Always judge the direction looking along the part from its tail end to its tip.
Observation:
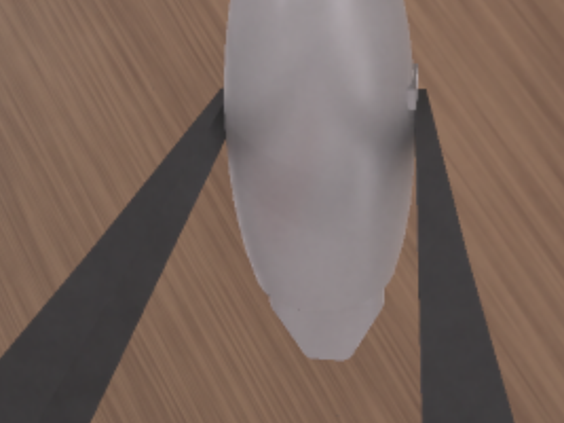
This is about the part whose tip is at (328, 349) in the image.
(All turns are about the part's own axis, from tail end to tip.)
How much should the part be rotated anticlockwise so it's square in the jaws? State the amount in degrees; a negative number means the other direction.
3
